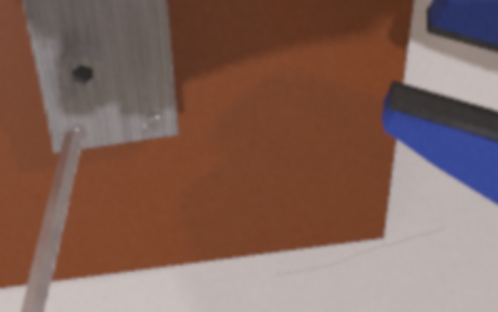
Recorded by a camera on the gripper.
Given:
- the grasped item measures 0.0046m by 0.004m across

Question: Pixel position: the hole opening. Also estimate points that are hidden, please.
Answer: [82, 74]

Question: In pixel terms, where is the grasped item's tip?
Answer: [73, 137]

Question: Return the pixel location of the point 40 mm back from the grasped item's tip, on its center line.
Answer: [42, 272]

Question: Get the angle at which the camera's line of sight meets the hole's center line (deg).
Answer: 34.5°

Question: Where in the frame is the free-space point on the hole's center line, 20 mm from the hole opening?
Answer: [87, 132]

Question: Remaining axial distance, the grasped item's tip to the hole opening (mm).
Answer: 6.8 mm

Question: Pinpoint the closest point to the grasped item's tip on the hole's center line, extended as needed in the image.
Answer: [84, 93]

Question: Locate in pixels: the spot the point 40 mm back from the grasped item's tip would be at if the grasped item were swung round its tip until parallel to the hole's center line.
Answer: [82, 270]

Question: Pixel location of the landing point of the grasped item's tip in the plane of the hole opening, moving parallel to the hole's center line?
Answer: [72, 118]

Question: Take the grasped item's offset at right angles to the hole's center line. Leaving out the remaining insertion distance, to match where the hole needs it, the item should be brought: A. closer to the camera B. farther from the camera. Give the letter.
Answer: A

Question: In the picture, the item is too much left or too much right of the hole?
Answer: Too much left

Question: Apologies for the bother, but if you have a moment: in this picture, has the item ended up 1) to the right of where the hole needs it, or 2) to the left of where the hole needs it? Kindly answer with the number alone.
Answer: 2

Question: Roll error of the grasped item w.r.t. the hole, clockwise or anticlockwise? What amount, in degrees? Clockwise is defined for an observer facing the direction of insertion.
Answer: Can't tell exactly from this view: probably between 28.0° clockwise and 0.0°. I'd look again from closer, or from another side.
